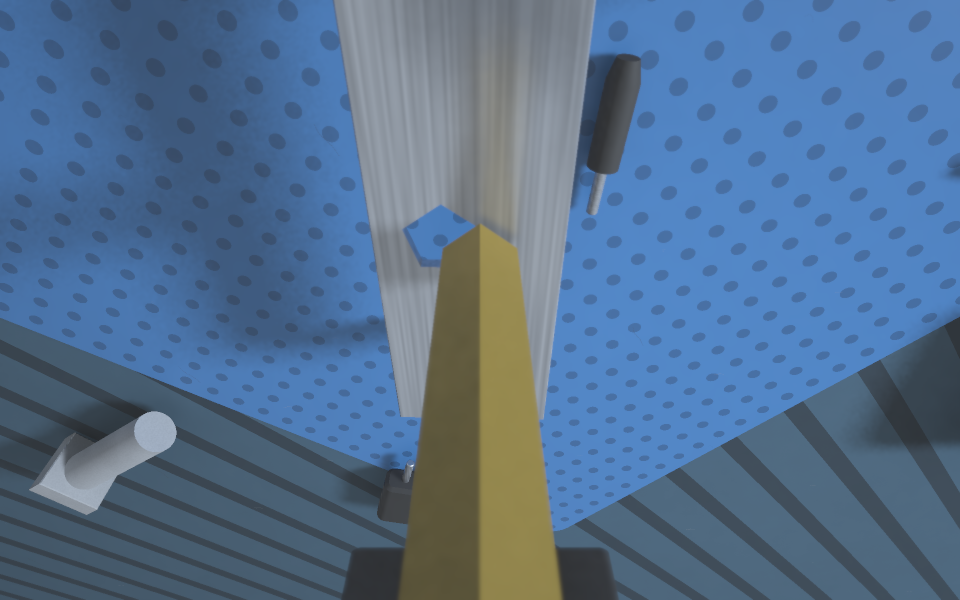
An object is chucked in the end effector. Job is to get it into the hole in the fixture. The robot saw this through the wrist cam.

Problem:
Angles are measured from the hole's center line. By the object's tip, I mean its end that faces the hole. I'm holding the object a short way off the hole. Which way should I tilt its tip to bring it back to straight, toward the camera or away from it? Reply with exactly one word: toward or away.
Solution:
toward
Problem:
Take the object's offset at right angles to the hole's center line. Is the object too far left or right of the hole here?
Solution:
right
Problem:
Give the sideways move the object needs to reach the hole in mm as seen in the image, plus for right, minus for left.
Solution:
-10.2 mm
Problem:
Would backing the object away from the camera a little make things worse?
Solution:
Yes
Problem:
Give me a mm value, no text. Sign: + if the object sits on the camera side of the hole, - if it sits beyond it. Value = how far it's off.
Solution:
-2.5
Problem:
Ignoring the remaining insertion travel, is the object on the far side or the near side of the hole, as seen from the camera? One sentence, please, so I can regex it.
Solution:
It is on the far side.
